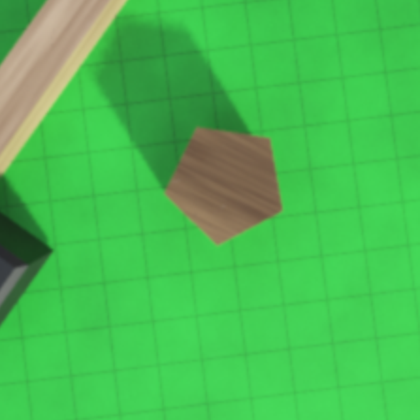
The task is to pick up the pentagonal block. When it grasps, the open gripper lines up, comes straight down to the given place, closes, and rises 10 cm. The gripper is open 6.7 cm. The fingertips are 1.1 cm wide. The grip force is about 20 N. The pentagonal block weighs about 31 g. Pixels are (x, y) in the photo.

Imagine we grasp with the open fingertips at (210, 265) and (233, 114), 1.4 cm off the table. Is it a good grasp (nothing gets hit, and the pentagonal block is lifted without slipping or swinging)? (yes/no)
yes
